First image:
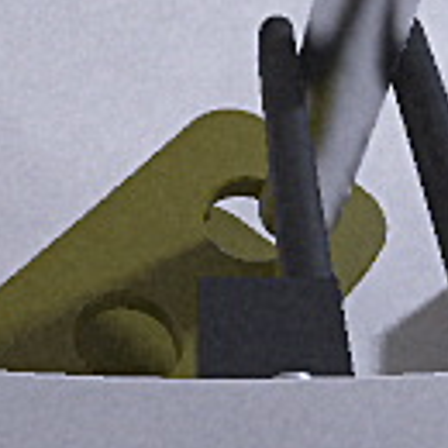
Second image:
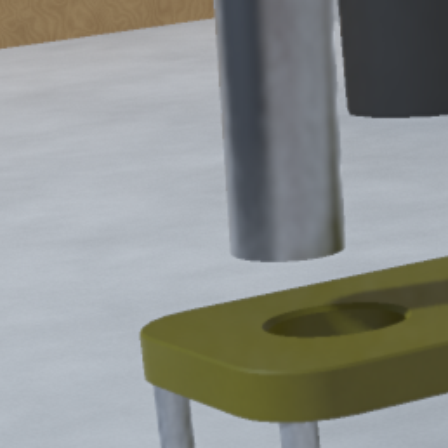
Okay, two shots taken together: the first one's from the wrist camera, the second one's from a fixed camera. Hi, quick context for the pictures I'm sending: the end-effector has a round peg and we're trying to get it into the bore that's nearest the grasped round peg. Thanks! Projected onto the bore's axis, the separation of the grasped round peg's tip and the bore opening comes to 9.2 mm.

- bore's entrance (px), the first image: (250, 218)
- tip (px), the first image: (298, 211)
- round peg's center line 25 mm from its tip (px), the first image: (322, 138)
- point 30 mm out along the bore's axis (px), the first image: (281, 133)
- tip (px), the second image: (288, 249)
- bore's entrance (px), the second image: (336, 319)
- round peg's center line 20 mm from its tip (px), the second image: (279, 105)
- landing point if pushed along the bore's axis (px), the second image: (294, 314)
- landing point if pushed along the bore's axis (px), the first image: (288, 235)

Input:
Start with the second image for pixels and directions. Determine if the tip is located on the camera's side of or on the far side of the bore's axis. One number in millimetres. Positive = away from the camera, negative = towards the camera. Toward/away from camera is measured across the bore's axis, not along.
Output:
+6.2

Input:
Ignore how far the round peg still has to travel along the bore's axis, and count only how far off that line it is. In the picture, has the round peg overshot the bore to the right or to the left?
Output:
It has overshot to the left.

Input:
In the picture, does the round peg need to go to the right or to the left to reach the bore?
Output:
It needs to go to the right.

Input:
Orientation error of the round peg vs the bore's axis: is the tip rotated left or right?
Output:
left

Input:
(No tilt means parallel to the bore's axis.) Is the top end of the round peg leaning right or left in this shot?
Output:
Right.

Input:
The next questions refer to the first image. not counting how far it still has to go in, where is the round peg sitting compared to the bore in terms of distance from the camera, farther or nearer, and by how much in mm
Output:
nearer, 0.6 mm

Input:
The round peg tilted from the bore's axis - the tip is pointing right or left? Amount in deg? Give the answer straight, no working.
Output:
3 degrees right

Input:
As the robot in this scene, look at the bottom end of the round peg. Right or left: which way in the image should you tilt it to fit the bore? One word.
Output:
left
